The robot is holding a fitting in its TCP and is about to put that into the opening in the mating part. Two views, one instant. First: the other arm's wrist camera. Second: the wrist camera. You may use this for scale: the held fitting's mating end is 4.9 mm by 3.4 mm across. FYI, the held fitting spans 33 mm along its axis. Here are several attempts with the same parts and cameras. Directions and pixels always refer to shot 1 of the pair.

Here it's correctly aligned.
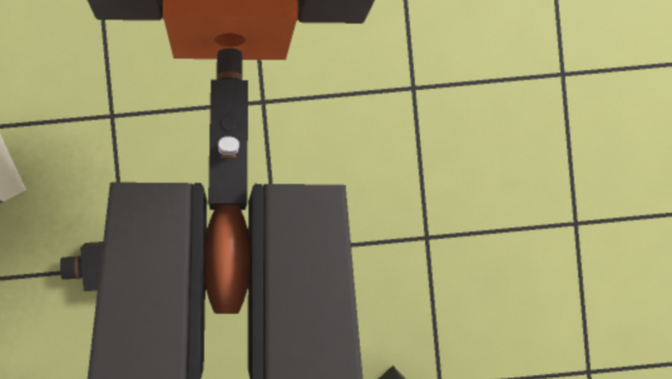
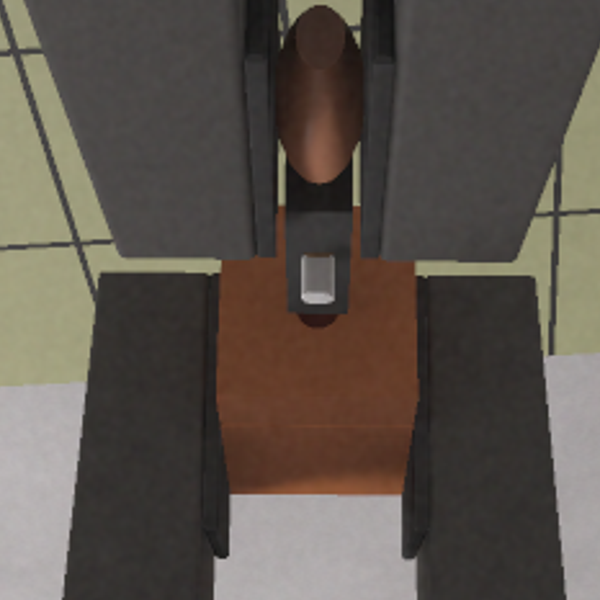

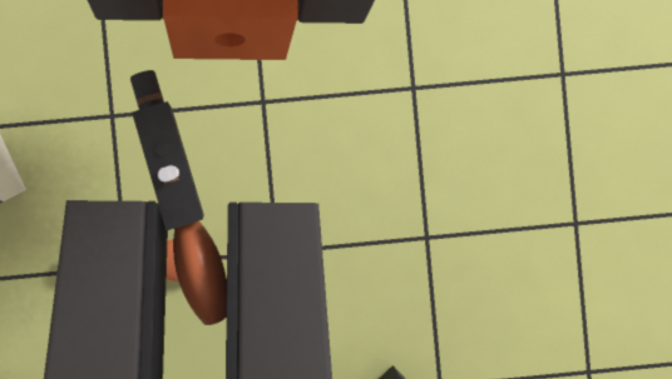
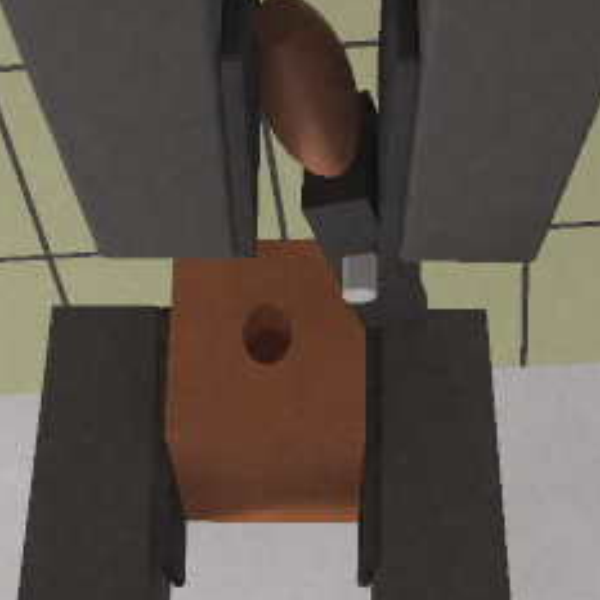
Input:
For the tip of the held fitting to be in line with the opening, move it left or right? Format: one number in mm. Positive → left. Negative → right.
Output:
-11.4
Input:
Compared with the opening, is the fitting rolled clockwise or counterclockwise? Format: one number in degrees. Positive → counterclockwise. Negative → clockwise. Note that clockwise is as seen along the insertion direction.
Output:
0
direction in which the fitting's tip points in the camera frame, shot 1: [-0.29, -0.95, 0.10]
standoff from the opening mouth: 4.8 mm

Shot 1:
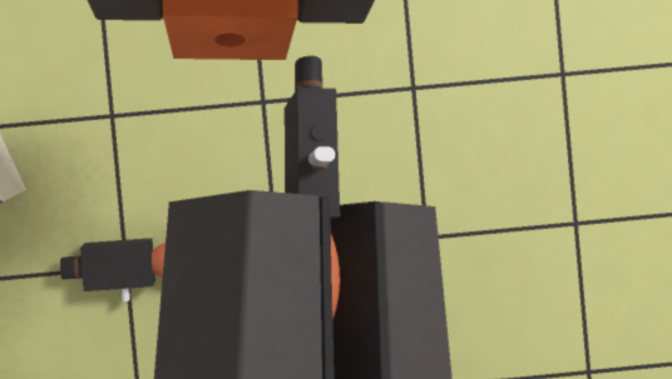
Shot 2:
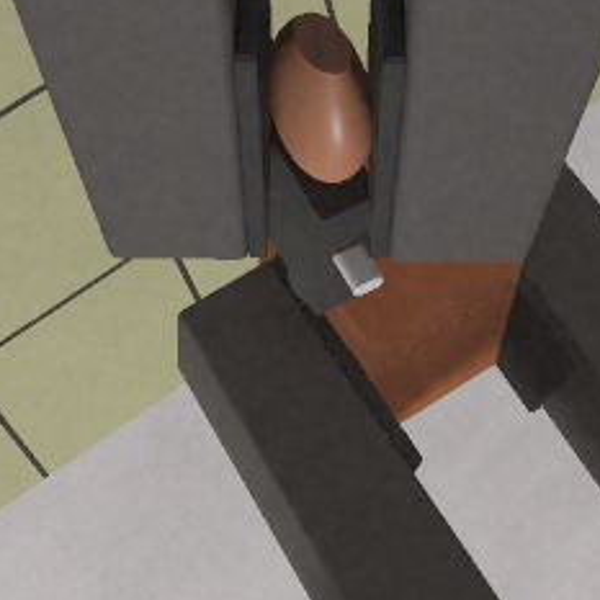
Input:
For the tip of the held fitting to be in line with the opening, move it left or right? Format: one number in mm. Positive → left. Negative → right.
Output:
10.1
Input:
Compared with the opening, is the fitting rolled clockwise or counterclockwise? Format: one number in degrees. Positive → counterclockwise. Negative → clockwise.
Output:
-5
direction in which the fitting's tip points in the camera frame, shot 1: [0.01, -0.96, 0.28]
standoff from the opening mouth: 3.7 mm

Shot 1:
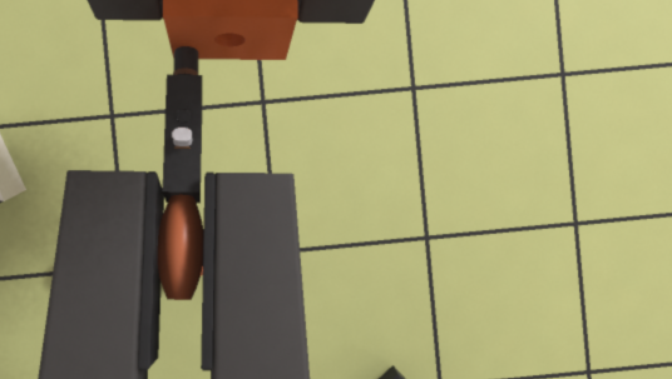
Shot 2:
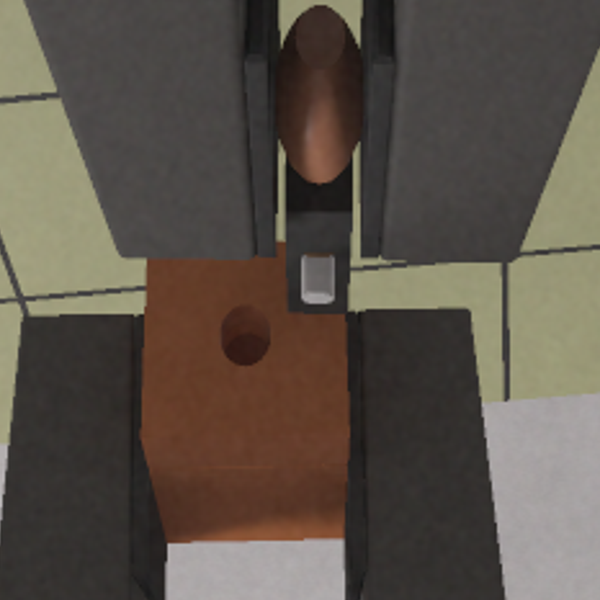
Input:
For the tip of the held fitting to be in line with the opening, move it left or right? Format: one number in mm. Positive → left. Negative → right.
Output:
-5.8
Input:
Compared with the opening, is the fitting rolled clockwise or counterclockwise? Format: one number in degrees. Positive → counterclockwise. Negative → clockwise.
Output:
-2
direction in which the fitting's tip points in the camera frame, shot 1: [0.01, -0.96, 0.29]
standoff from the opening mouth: 0.5 mm

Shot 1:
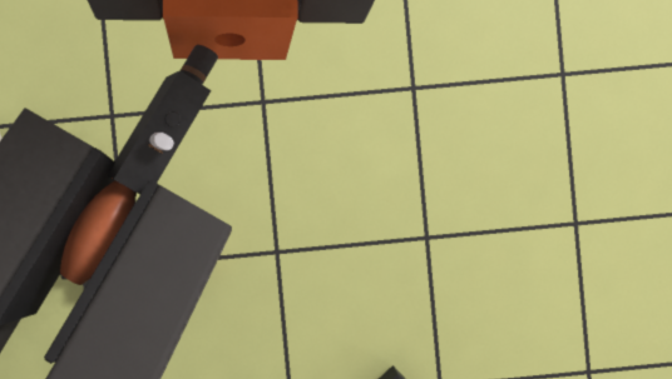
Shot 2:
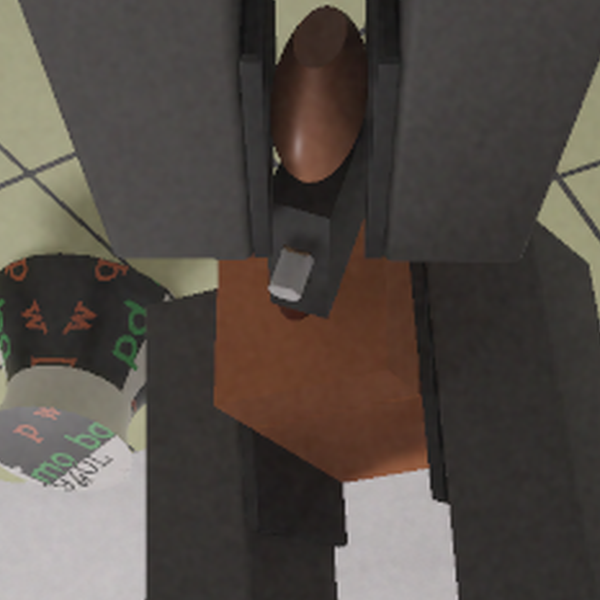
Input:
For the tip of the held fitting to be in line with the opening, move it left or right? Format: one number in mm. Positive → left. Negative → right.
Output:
-3.0
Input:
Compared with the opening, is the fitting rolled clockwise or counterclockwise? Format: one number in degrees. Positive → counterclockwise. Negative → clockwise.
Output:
-18
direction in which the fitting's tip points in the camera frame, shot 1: [0.49, -0.85, 0.20]
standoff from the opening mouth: 2.1 mm
